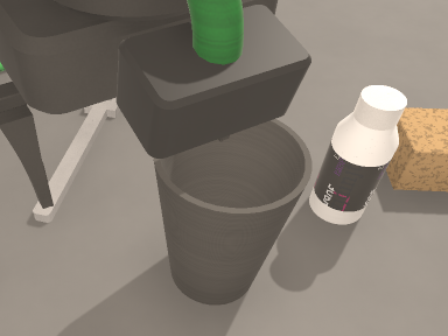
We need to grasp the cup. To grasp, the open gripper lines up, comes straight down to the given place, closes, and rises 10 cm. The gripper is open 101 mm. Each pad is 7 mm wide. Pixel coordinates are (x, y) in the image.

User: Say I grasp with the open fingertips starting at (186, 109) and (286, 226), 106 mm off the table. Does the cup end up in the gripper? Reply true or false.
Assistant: true
